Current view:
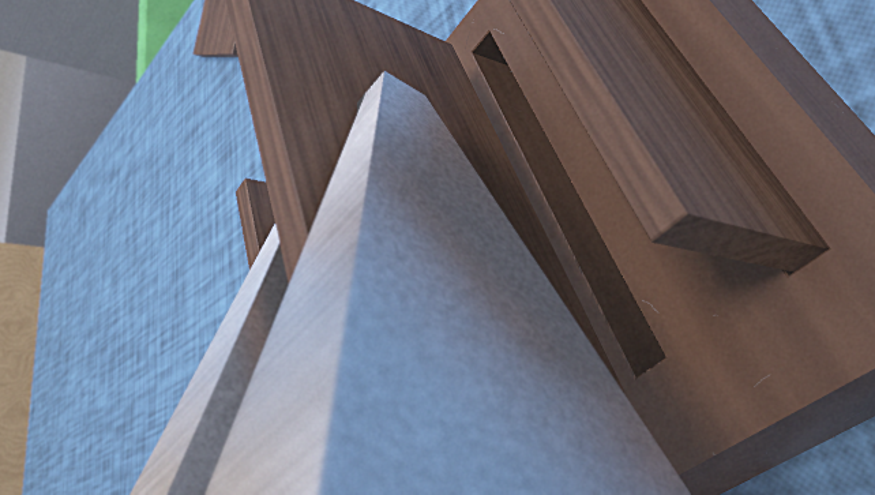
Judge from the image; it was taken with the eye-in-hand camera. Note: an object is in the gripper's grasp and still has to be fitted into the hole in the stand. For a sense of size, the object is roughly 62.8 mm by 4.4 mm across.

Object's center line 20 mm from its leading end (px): (409, 164)
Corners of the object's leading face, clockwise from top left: (452, 44), (625, 391), (597, 409), (436, 63)
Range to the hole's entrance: 11.9 cm
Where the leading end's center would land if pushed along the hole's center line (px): (554, 205)
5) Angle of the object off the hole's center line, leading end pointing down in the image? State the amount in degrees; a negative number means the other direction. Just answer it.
+3
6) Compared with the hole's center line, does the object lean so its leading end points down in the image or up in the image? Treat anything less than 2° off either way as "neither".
Down
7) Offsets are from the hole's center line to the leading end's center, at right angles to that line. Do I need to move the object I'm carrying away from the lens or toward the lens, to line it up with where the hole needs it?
I need to move it away from the lens.
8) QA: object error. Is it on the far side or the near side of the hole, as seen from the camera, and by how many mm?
Near side, 2.0 mm
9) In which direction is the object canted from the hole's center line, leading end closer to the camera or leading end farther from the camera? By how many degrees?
3° farther
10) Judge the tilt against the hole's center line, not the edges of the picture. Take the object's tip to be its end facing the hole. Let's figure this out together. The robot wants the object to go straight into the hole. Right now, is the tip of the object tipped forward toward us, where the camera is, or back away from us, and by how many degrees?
Back away from us, 3 degrees.
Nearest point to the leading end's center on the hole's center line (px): (510, 166)
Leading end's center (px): (513, 196)
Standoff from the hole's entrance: 8.6 mm
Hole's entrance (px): (550, 177)
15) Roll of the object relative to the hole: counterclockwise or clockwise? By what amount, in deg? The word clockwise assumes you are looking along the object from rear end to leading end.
1° counterclockwise
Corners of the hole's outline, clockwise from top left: (488, 31), (665, 357), (635, 377), (471, 52)
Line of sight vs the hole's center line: 43°
